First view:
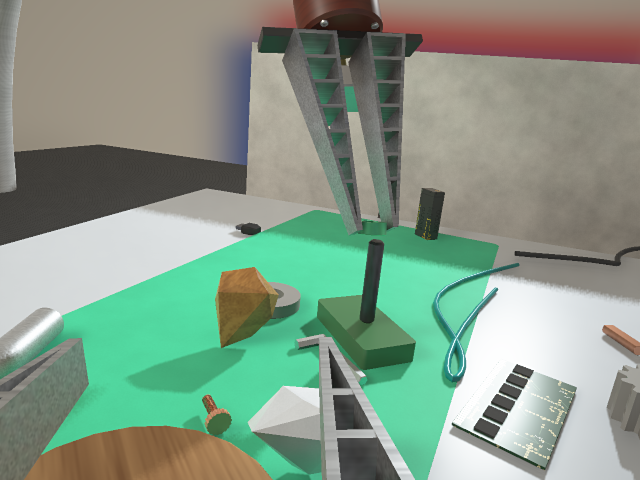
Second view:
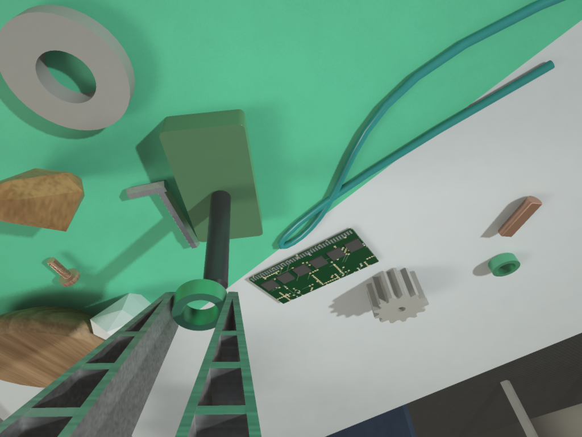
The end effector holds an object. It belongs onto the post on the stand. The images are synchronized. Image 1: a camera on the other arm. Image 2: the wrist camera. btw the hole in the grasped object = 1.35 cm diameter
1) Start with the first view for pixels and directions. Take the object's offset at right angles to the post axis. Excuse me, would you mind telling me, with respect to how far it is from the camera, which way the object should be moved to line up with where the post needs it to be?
Farther from the camera

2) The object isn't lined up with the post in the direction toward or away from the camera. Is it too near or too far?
Too near

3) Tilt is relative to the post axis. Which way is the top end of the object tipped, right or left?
It's tipped left.

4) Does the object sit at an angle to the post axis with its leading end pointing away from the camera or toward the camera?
Toward
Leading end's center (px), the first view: (369, 233)
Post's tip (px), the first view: (376, 240)
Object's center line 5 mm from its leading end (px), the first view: (370, 225)
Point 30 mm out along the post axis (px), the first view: (382, 194)
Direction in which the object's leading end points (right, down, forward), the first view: [-0.07, 0.99, 0.10]
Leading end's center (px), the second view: (201, 297)
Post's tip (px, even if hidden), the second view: (215, 289)
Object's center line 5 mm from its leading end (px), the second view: (200, 307)
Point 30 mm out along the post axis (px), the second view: (210, 363)
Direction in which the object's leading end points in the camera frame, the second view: [-0.15, -0.56, 0.82]
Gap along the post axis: 4.3 mm
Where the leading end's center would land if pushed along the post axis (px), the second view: (202, 288)
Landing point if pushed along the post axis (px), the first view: (369, 240)
